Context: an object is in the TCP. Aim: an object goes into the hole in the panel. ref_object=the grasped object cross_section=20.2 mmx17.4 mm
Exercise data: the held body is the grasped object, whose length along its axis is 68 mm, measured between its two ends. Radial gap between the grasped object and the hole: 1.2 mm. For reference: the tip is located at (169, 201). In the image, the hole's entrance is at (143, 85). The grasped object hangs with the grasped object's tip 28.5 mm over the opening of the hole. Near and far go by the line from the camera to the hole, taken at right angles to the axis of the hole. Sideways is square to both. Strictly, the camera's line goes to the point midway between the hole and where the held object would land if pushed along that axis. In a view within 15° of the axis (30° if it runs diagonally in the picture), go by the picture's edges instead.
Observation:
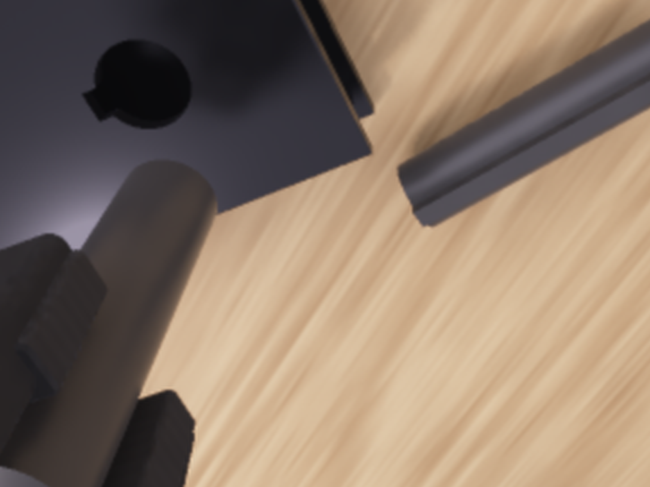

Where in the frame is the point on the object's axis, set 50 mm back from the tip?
(62, 403)

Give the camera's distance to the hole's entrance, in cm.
18.1 cm

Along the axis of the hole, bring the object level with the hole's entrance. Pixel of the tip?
(201, 133)

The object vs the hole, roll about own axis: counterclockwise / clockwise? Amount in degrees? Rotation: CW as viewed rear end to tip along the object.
Counterclockwise, 3.3°

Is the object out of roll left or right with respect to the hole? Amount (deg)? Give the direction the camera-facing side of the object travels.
Left, 3.3°

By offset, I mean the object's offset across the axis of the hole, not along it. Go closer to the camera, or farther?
Closer.

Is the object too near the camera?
No

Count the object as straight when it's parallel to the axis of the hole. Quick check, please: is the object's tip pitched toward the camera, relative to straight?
Yes

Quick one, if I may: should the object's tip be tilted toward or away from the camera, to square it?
Away

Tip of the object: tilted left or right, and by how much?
Right by 1.6°
